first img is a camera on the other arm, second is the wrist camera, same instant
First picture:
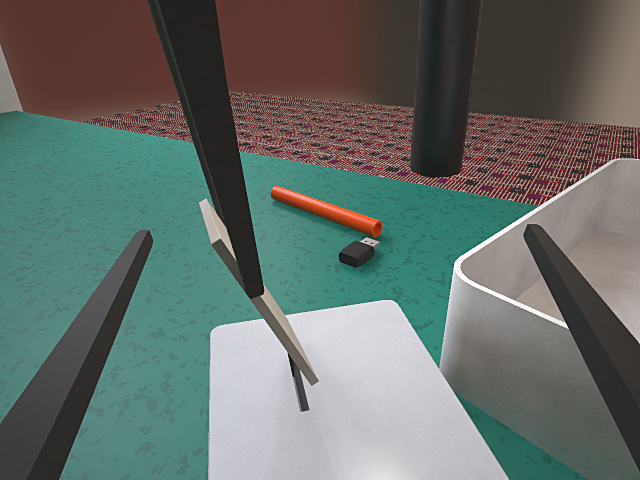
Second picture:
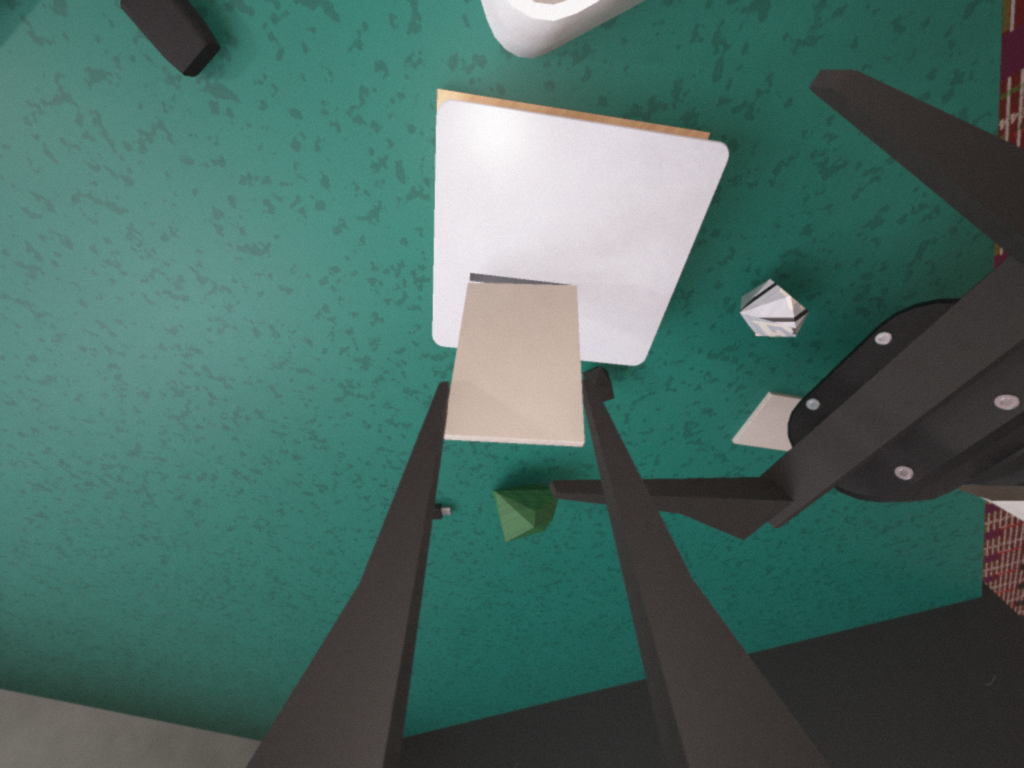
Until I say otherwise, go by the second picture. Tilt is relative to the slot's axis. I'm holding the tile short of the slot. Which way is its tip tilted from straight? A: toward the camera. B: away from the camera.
A
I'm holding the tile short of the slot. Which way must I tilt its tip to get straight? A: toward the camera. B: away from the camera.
B
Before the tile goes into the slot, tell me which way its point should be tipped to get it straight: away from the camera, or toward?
Away
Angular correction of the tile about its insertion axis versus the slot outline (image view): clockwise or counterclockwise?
clockwise
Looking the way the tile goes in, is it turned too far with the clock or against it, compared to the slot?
Against it
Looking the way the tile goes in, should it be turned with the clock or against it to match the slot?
With it
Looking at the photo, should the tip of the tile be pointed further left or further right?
It should be pointed further left.
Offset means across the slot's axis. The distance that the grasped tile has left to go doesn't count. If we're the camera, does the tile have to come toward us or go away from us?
away from us
